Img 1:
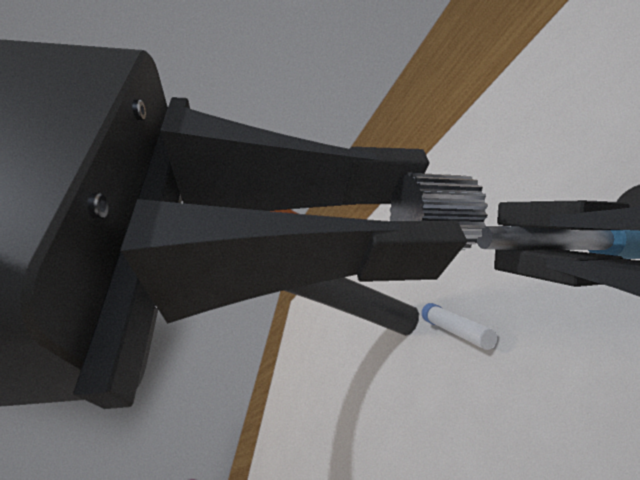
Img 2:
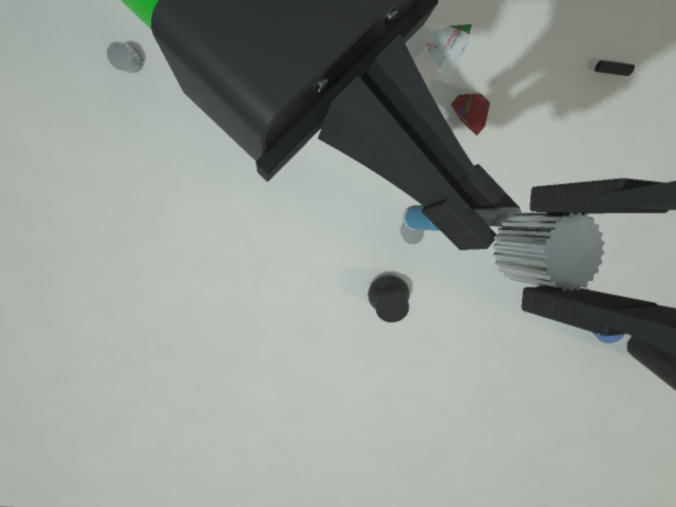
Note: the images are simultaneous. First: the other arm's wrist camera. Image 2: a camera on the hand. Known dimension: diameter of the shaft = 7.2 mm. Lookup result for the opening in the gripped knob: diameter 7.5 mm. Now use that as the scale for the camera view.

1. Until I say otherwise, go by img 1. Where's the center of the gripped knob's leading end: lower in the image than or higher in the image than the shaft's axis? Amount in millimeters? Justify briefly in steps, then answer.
Leading end at [461, 213], shaft at [483, 237]
Gap along the axis ≈ 2.8 mm
Pushed straight on, it lands at [469, 213]
Its miss has a component of 23.5 px toward the top of the picture
Scale that way ≈ 3.19 px/mm
Offset = 23.5 / 3.19 = 7.4 mm
Answer: 7.4 mm higher

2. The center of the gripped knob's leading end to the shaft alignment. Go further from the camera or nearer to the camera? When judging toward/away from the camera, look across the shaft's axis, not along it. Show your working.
Img 1: leading end at [461, 213], shaft at [483, 237]
Img 2: leading end at [520, 246], shaft at [515, 217]
Let g be the gap along the axis, d the offset away from img 1's camera, and s the offset downward in img 1
s ≈ -7.4 mm
In img 1 it looks 6.4 mm out along the axis: 0.79 g + 0.61 d + 0.03 s = 6.4
In img 2 it looks 10.3 mm across the axis (down is positive): 0.67 d - 0.74 s = 10.3
Solving: g = 2.8 mm, d = 7.2 mm
Answer: Nearer
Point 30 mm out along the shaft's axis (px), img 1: [390, 236]
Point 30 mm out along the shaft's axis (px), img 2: [604, 217]
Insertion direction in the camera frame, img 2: [-0.30, -0.09, 0.95]
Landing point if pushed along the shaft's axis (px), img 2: [514, 246]

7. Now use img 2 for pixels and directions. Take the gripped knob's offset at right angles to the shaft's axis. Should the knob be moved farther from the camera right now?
No

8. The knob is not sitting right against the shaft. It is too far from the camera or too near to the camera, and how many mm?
Too far from the camera, by 0.9 mm.
